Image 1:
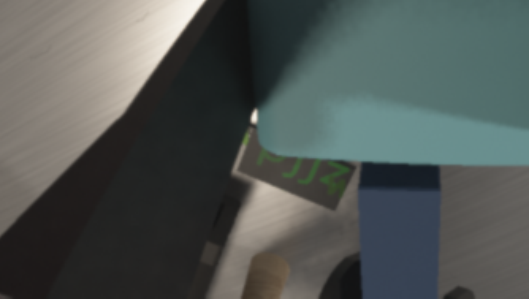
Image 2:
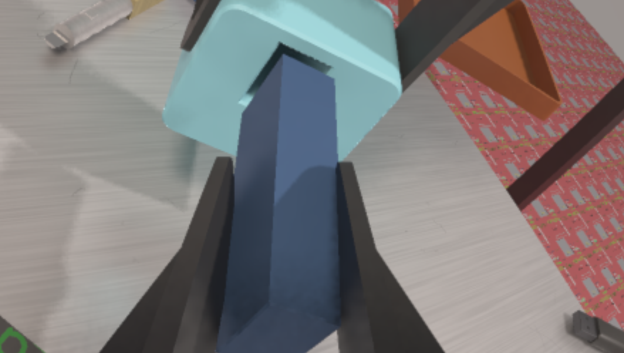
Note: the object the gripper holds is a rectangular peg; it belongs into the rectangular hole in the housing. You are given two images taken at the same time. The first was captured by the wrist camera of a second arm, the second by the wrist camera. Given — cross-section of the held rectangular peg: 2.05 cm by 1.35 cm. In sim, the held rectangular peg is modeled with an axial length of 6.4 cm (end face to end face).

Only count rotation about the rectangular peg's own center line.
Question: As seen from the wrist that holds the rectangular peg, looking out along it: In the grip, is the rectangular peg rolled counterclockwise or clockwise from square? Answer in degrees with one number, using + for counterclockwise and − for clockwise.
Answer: -28

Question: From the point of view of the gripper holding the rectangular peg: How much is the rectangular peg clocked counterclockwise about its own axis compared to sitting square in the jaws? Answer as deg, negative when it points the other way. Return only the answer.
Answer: -28

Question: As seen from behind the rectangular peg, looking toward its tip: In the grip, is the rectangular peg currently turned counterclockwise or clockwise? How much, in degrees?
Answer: 28° clockwise

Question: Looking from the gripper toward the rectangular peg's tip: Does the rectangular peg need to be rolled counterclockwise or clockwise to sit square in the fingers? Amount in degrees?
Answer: 28° counterclockwise
